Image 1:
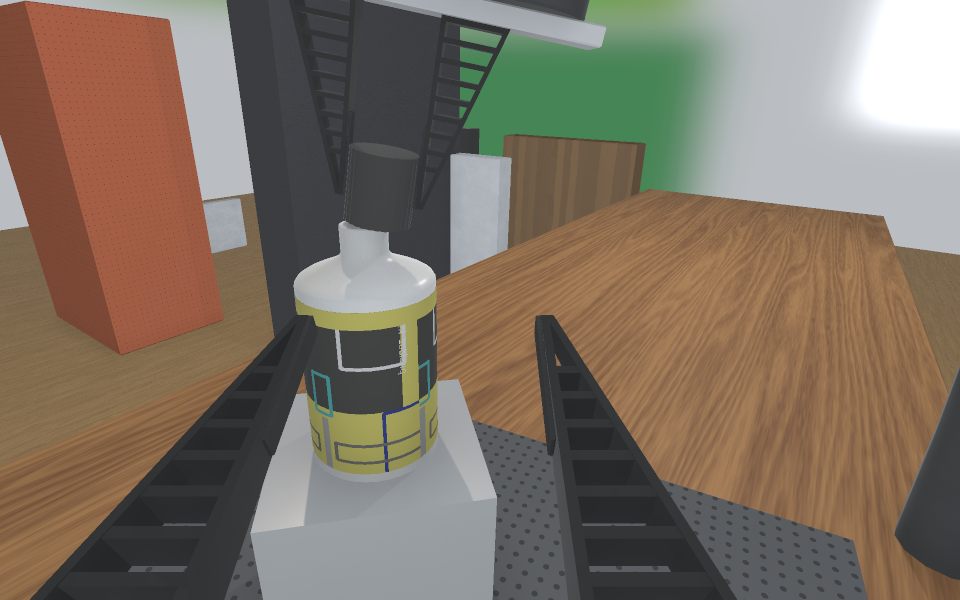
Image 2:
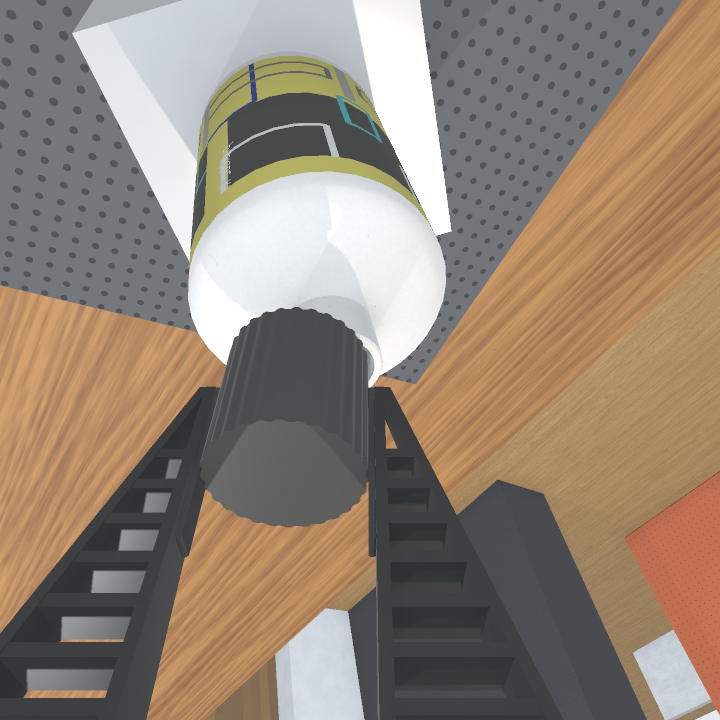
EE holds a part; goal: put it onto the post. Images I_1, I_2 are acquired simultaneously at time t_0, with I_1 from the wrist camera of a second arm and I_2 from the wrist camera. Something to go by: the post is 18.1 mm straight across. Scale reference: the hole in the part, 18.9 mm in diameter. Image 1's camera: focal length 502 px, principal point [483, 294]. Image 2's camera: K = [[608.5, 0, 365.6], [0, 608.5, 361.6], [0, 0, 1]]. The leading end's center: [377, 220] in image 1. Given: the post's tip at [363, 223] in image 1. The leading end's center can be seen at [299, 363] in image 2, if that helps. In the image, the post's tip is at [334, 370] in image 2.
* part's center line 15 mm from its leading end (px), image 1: [382, 180]
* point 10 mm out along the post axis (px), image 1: [361, 196]
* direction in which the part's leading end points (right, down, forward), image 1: [-0.19, 0.90, 0.40]
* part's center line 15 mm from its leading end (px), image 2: [291, 425]
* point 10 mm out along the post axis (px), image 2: [342, 409]
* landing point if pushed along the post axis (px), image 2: [298, 354]
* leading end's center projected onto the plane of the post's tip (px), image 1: [377, 226]
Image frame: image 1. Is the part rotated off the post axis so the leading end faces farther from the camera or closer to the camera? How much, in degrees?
5 deg farther
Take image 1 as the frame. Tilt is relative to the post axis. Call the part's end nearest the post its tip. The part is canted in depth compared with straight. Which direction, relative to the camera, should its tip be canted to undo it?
Toward the camera
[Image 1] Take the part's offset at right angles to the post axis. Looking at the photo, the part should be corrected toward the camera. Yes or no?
No
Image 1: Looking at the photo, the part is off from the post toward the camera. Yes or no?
Yes
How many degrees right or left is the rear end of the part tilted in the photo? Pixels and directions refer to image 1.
9° right.
